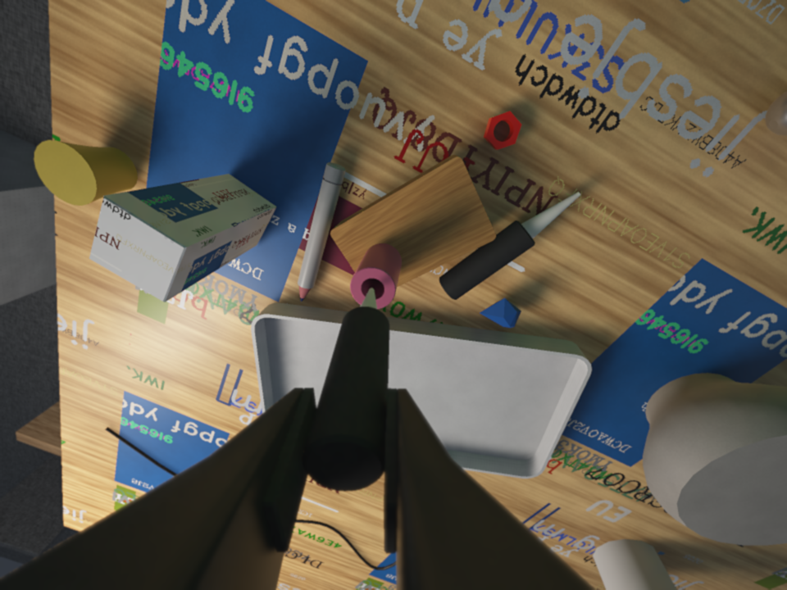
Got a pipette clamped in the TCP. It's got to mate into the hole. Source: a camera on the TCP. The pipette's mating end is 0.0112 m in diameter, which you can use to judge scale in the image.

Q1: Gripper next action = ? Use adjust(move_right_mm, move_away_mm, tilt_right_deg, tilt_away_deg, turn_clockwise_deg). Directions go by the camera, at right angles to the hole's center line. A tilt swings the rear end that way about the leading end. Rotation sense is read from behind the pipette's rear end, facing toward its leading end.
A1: adjust(0.3, 0.6, -5, 2, 0)
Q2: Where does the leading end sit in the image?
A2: (371, 290)
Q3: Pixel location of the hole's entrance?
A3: (372, 289)
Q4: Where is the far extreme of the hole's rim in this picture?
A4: (369, 298)
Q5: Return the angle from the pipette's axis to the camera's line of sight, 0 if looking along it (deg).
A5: 26
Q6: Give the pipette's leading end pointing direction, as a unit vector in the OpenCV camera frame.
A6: [0.01, -0.44, 0.90]
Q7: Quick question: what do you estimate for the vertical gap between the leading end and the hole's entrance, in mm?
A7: 2.7
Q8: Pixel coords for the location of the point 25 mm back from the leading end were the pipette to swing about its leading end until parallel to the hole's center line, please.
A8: (362, 316)
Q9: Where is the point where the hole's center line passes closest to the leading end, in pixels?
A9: (371, 291)
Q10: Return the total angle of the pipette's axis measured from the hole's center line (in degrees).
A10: 5
